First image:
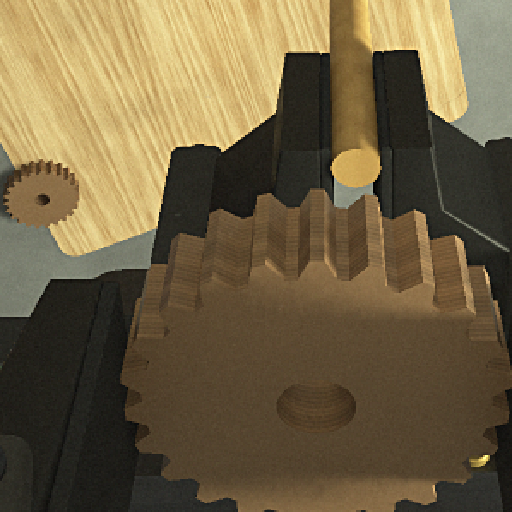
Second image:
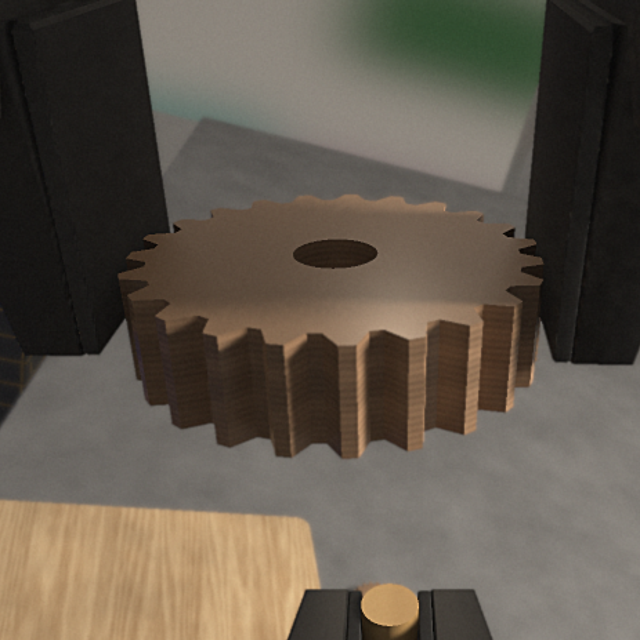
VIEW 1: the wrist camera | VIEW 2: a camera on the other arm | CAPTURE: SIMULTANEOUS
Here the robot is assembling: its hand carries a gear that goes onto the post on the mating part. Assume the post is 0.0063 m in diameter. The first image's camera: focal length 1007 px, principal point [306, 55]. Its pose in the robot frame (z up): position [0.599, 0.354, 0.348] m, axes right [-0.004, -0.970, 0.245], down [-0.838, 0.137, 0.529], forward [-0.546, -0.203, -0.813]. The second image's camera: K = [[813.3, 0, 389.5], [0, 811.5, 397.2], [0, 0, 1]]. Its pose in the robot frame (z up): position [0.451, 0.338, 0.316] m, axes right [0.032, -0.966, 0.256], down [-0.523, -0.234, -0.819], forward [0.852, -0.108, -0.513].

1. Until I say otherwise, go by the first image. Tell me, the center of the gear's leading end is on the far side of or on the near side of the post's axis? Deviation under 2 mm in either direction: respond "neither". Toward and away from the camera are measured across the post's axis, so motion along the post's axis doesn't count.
near side
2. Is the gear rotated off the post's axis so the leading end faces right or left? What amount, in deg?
0°
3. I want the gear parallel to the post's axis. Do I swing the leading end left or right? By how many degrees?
0°
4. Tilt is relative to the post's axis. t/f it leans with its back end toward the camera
true
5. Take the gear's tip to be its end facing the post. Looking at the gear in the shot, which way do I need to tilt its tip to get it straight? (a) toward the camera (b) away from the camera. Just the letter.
a
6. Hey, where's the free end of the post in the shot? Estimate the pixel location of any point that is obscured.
[356, 168]
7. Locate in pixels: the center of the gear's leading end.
[316, 330]
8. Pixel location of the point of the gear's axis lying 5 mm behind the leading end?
[316, 369]
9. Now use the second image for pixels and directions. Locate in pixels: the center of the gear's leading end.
[338, 348]
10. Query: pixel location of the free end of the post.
[389, 604]
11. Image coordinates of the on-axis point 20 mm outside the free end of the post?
[389, 456]
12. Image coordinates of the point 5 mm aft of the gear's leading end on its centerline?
[336, 300]
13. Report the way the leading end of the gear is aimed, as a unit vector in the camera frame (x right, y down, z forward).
[0.00, 0.87, 0.50]
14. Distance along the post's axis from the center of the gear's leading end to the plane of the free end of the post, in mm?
30.0 mm
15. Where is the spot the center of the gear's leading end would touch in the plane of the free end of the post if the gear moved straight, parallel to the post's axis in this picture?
[347, 581]
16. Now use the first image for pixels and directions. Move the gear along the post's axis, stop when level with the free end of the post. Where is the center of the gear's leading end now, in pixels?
[317, 147]
